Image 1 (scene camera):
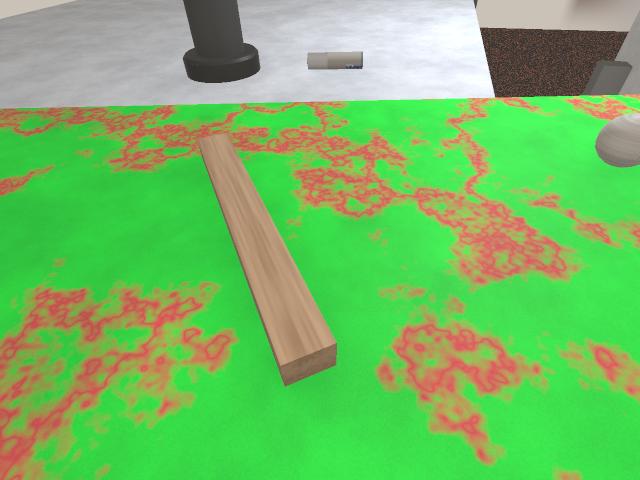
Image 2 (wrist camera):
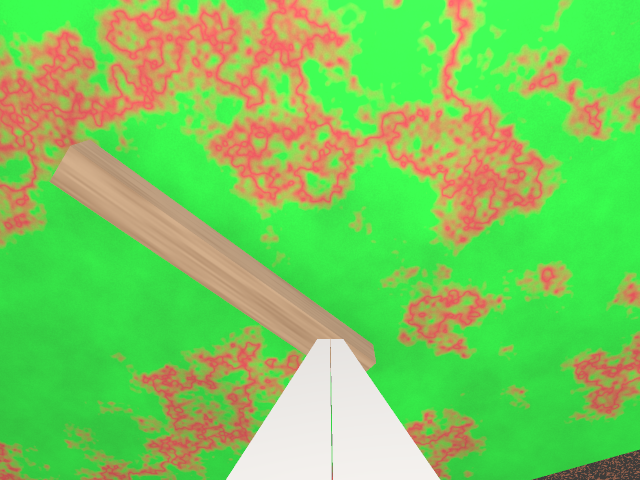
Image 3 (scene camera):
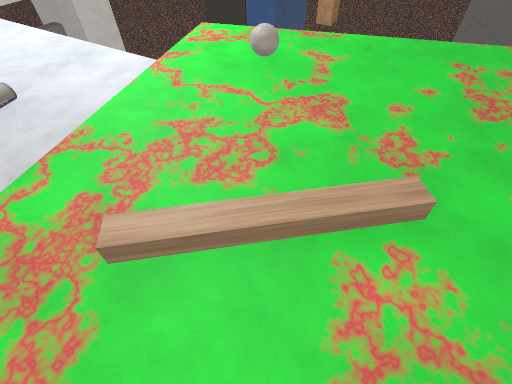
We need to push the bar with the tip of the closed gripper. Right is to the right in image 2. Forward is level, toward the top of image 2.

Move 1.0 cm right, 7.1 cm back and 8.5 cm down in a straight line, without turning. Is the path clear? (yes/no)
yes
